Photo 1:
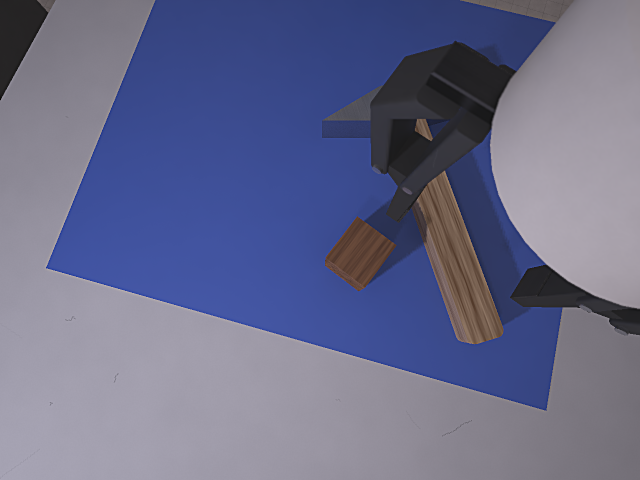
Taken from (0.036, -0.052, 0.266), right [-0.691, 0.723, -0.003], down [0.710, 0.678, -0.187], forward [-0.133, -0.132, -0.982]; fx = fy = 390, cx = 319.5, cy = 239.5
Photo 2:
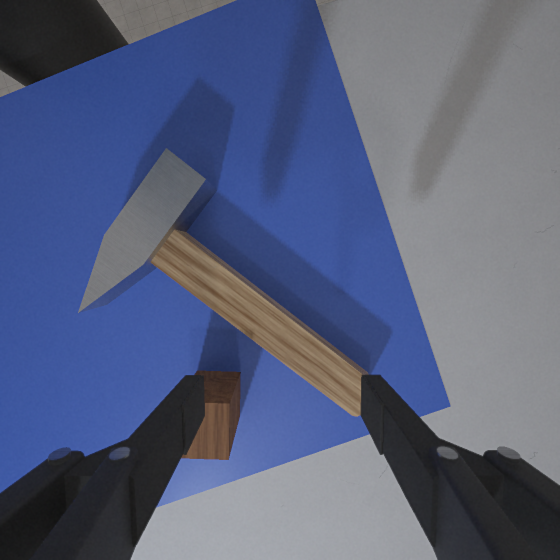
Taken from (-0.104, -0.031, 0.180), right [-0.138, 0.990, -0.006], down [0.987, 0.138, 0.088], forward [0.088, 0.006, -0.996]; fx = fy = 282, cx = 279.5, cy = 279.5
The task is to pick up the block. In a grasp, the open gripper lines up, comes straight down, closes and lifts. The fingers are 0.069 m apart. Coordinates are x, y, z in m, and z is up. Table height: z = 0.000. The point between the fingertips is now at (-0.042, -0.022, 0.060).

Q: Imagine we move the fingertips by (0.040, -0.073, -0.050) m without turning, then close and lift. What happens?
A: A finger hits the block on the way in.

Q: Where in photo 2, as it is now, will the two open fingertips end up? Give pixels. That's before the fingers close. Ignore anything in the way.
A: (103, 400) and (213, 399)
